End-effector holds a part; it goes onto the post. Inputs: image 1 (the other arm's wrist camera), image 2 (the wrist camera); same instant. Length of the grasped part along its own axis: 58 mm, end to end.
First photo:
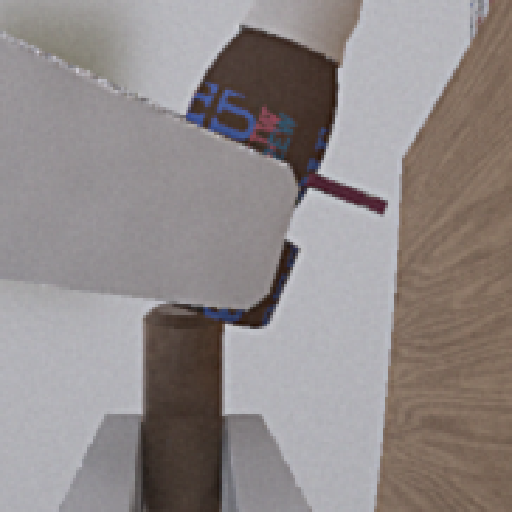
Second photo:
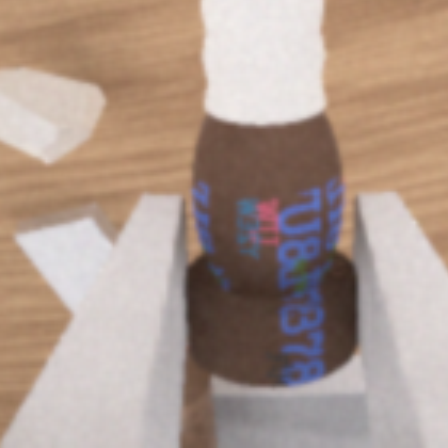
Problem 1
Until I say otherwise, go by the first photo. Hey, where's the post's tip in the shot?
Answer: x=183, y=308

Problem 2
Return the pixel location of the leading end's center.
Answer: x=188, y=294

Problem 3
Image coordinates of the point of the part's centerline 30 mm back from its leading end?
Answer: x=282, y=65

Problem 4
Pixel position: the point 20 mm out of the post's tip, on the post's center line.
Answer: x=184, y=163

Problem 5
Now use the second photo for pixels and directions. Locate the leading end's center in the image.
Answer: x=273, y=343

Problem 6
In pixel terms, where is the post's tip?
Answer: x=165, y=368

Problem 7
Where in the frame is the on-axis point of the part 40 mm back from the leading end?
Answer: x=263, y=39

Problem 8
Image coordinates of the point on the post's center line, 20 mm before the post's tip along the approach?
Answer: x=153, y=271

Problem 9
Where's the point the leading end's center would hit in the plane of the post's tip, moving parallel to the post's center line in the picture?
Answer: x=273, y=365

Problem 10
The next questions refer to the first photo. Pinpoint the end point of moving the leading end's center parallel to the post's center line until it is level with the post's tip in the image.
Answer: x=188, y=332

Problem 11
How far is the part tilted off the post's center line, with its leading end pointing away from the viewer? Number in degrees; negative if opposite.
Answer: -1

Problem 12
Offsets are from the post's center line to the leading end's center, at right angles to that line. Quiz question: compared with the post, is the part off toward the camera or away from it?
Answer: Toward it

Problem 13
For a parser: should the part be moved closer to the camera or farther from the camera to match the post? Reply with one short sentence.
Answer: It should be moved farther from the camera.

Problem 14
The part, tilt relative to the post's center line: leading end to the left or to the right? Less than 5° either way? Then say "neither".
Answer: Left

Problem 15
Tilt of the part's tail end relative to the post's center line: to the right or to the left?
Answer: Right
